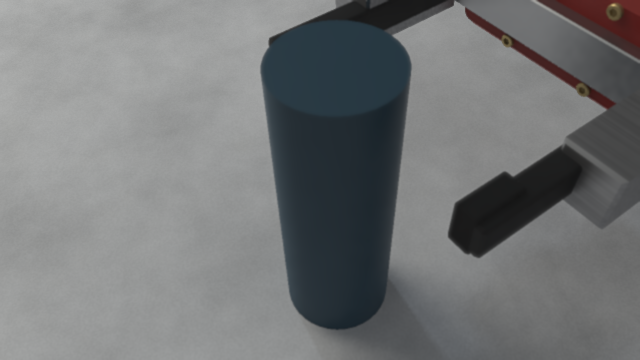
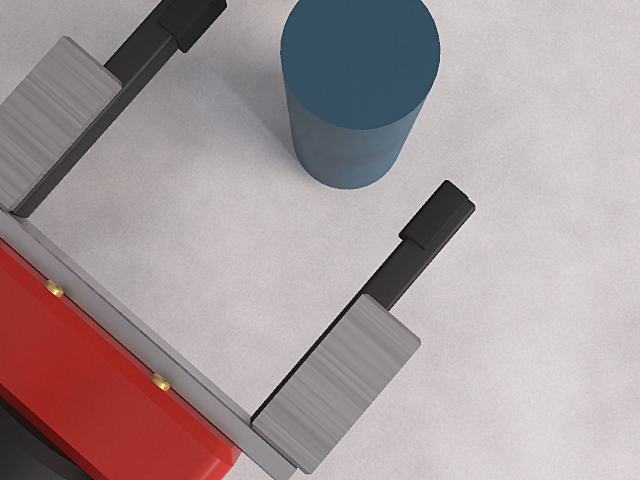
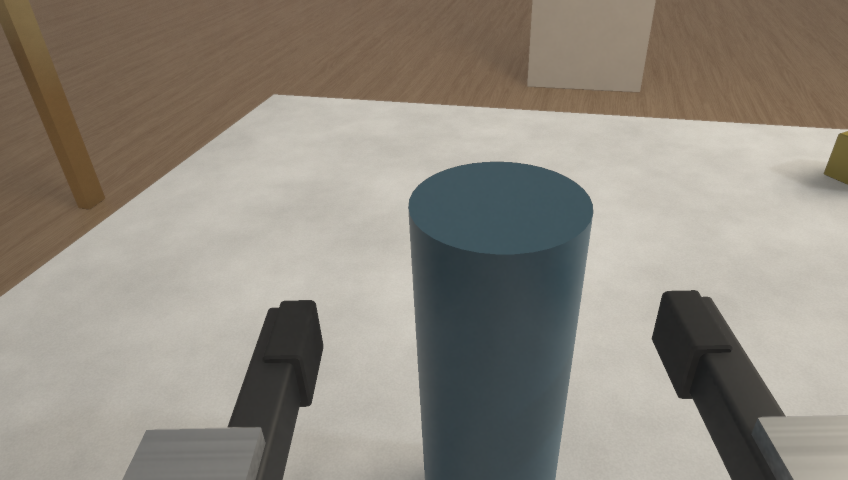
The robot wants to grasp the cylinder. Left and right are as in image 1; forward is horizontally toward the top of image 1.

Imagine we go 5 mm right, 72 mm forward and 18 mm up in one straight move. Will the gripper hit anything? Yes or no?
No
